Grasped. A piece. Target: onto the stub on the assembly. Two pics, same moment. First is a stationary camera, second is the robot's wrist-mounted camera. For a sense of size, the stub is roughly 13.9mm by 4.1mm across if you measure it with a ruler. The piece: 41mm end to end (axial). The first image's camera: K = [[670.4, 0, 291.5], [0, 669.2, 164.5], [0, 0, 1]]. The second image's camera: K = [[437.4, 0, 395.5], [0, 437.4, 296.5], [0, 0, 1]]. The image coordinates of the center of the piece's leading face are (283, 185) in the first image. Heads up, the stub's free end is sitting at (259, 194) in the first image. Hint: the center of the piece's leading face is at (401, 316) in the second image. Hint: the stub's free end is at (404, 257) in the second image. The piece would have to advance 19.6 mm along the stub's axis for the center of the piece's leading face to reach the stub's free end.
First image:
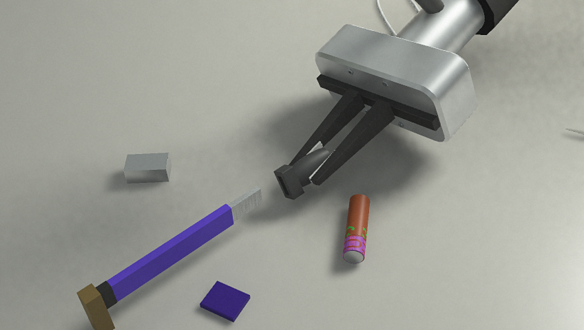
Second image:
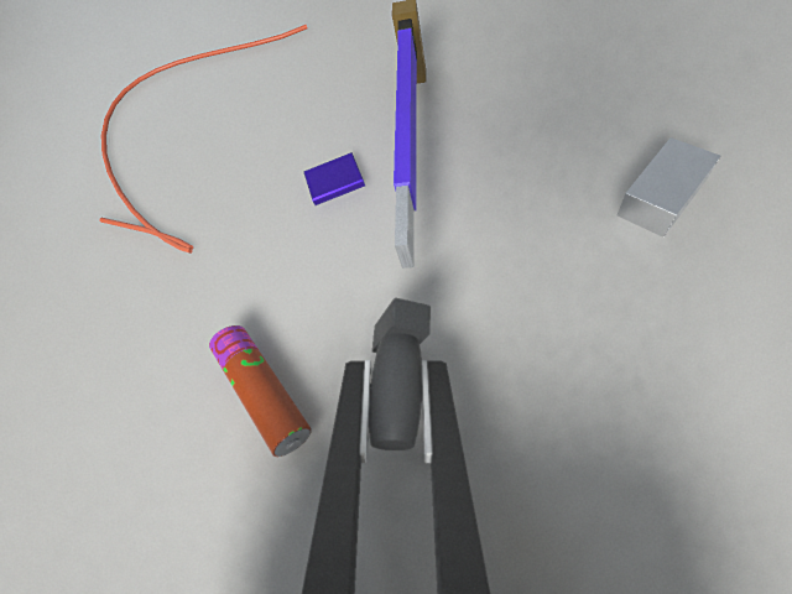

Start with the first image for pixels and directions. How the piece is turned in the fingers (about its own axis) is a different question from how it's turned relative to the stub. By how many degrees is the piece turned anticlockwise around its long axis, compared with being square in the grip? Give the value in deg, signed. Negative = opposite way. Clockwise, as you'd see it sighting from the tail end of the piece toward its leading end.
-19
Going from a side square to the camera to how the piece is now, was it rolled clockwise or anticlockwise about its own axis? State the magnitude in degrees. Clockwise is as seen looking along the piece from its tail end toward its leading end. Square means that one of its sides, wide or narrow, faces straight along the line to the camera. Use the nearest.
anticlockwise, 22°
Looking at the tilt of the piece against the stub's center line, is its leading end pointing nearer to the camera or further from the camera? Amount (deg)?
further, 3°
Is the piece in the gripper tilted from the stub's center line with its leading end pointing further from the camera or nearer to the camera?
further
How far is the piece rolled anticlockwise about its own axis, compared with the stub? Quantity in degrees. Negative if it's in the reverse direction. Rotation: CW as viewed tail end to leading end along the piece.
-30
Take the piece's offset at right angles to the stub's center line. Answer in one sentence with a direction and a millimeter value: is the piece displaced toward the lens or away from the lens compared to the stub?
It is displaced 2.5 mm away from the lens.
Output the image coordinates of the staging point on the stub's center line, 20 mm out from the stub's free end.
(281, 179)
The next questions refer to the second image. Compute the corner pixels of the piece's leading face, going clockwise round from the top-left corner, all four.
(394, 296), (431, 305), (407, 332), (373, 325)
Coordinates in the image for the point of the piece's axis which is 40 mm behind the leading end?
(392, 443)
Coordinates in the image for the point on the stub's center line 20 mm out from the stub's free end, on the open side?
(403, 310)
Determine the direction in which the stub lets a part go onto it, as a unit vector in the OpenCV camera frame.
[0.02, -0.88, 0.47]
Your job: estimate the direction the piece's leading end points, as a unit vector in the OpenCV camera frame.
[0.07, -0.87, 0.50]
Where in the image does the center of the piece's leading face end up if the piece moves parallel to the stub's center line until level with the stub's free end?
(402, 264)
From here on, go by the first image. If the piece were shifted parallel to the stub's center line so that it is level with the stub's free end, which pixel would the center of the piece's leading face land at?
(261, 200)
